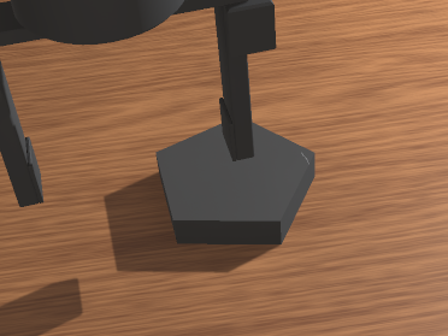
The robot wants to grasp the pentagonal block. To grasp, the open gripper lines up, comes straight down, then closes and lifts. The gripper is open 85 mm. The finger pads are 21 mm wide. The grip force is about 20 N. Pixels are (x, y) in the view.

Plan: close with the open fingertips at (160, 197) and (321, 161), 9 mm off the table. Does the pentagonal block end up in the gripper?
Yes
